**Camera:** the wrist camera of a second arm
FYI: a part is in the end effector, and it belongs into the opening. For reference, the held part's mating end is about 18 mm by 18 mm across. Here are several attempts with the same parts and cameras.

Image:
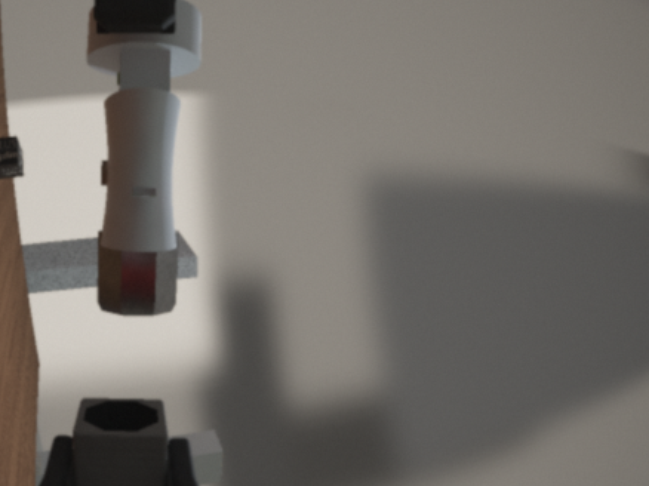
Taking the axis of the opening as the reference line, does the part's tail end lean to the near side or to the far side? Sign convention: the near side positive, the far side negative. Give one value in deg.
0
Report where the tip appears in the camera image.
[136, 308]
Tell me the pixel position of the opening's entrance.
[121, 415]

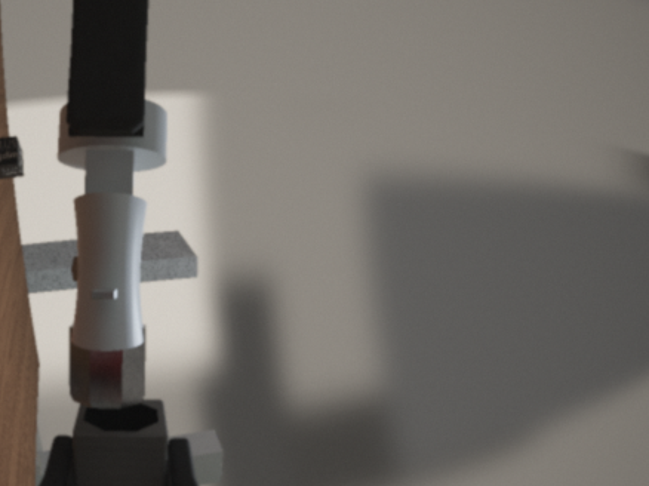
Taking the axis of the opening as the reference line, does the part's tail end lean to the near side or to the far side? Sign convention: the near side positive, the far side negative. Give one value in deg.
-7
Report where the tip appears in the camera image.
[107, 398]
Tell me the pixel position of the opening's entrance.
[121, 415]

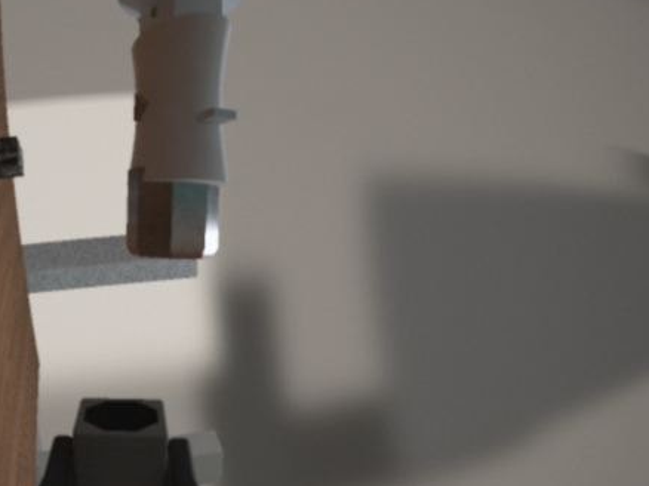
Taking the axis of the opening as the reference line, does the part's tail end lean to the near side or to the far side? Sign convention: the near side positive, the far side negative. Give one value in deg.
-1
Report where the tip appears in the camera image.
[171, 255]
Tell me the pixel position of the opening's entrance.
[121, 415]

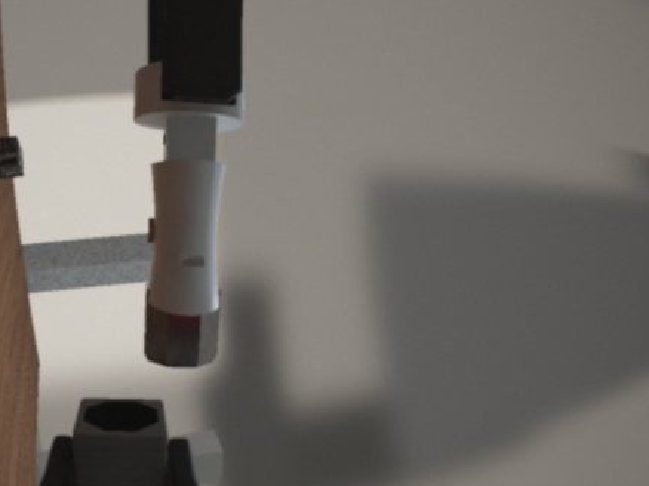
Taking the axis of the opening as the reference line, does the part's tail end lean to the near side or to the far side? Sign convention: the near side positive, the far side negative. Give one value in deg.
0
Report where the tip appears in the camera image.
[179, 357]
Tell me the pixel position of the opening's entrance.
[121, 415]
